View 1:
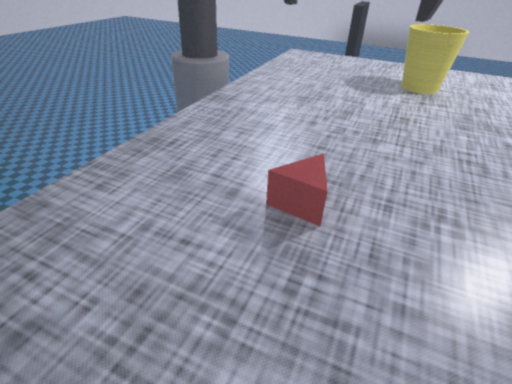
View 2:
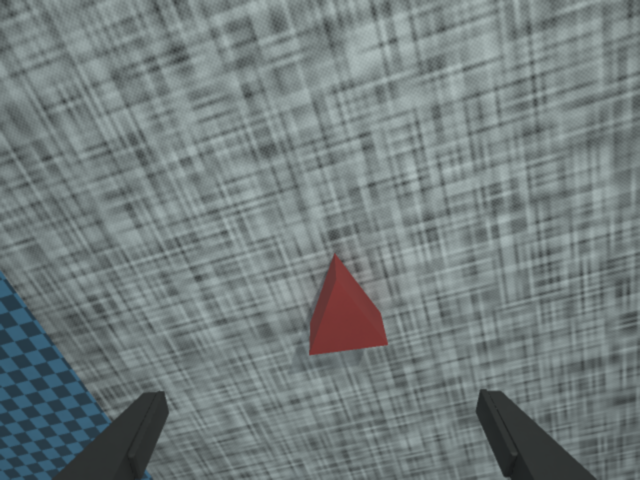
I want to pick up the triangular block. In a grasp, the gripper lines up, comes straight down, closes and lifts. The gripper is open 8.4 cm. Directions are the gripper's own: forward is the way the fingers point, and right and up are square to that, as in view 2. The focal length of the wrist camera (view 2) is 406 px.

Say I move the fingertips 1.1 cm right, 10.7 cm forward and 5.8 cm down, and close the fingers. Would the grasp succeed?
Yes

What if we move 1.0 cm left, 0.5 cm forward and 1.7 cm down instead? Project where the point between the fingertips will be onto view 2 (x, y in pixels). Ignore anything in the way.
[289, 427]

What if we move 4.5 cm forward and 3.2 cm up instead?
[321, 227]

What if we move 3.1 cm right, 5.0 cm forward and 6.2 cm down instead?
[391, 416]

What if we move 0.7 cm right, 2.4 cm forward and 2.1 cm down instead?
[340, 392]

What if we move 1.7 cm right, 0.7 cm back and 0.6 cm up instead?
[391, 404]

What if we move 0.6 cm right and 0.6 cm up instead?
[342, 384]

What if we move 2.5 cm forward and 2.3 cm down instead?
[322, 393]

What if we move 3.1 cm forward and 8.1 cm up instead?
[320, 74]
